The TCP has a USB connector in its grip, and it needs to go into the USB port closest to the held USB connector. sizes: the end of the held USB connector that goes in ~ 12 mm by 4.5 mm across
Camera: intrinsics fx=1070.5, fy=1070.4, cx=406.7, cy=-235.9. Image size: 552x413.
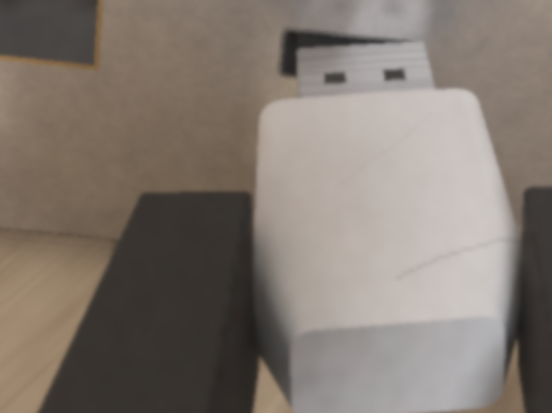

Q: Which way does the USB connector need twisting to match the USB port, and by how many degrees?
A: Clockwise, 8°

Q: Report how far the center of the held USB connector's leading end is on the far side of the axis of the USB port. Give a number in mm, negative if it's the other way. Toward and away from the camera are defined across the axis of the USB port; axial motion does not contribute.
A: 0.2

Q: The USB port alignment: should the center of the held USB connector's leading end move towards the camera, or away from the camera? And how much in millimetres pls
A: Towards, 0.2 mm

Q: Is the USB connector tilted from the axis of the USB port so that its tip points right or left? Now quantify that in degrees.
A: Left, 5°

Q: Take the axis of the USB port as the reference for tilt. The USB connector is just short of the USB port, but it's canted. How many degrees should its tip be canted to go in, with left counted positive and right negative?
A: -5°

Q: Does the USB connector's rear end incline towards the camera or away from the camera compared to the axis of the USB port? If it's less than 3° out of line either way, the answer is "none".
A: none

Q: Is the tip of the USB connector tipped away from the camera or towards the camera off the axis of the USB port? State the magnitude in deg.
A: Away, 1°

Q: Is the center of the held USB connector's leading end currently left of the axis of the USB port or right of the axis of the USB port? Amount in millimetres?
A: Right, 1.4 mm

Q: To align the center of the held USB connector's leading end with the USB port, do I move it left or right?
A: Left

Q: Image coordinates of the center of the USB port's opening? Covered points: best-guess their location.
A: (346, 58)

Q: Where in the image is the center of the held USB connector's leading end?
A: (361, 65)

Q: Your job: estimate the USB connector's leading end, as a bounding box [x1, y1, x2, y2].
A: [296, 40, 424, 90]

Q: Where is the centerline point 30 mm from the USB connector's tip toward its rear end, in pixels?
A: (390, 299)

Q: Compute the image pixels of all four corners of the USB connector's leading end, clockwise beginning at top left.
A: (296, 47), (424, 40), (423, 82), (297, 90)

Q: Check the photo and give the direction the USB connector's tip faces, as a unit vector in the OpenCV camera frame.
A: [-0.11, -0.26, 0.96]

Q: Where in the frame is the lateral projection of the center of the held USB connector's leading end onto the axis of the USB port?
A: (346, 62)

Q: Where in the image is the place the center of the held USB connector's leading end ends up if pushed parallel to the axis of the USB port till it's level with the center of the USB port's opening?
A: (361, 61)
